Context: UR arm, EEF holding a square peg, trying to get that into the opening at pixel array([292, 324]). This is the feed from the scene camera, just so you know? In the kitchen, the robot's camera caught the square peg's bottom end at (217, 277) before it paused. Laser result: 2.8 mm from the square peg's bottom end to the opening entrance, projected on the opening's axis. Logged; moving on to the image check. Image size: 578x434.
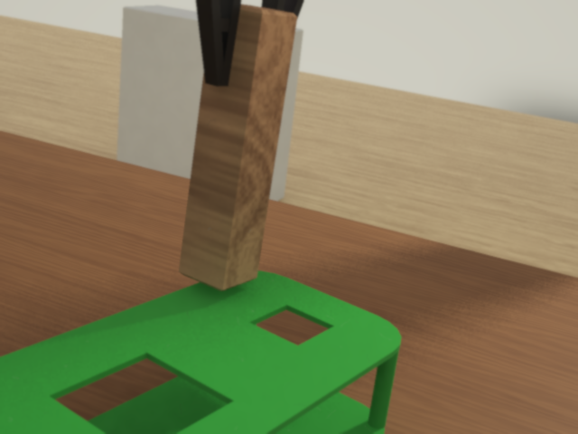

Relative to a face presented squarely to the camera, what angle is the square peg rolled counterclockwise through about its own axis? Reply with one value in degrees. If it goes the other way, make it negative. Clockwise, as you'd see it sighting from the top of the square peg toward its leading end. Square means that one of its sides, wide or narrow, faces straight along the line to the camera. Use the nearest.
-36
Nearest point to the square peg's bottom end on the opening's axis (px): (293, 314)
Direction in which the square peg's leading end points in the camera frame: [-0.16, 0.95, 0.28]
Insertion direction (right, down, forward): [-0.11, 0.94, 0.34]
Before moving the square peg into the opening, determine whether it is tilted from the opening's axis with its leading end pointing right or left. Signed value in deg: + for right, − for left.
-2
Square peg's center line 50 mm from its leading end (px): (242, 103)
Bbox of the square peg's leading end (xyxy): [182, 264, 252, 291]
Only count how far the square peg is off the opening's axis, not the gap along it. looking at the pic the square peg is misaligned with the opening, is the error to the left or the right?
to the left
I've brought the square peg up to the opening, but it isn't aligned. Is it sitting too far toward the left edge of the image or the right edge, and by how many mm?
The left edge, 21.6 mm
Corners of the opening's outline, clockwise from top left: (249, 322), (286, 304), (334, 325), (297, 345)
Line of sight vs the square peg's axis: 69°
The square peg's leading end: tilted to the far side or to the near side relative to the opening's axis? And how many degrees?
Near side, 3°
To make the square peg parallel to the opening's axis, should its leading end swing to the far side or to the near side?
Far side
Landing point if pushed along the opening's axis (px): (217, 286)
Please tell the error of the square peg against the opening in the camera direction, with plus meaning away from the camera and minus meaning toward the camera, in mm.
+18.5 mm
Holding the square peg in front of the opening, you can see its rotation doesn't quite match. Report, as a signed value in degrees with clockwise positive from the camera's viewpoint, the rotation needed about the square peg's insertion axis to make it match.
+4 degrees
